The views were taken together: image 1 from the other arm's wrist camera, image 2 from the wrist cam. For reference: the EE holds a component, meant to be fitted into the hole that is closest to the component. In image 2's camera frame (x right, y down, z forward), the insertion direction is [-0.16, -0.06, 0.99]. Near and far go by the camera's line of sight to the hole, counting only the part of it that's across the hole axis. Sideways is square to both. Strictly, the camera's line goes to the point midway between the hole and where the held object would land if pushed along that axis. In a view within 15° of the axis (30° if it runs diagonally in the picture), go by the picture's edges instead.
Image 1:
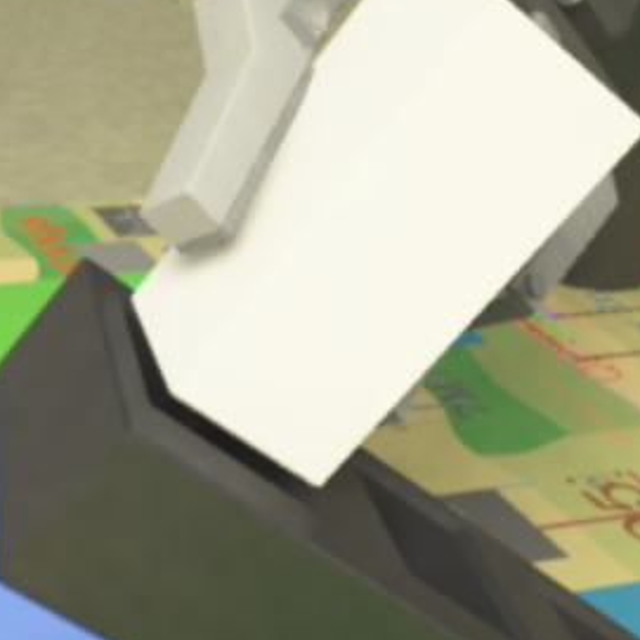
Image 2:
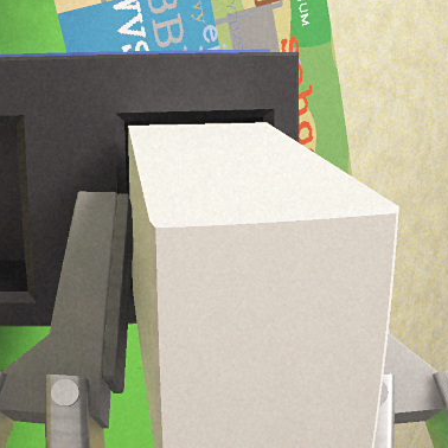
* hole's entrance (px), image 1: (213,395)
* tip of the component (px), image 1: (218,389)
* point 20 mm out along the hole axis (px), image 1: (297,302)
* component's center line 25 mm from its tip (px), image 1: (321,266)
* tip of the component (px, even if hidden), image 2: (198,208)
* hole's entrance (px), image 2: (197,206)
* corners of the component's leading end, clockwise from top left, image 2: (131,128), (263,125), (260,279), (135,287)
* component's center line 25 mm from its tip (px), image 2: (218,247)
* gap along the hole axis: 1 mm
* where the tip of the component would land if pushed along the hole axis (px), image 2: (197,206)
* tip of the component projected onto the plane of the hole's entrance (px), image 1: (213,395)
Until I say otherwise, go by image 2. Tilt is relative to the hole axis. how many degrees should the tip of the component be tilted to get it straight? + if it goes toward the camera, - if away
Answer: -3°
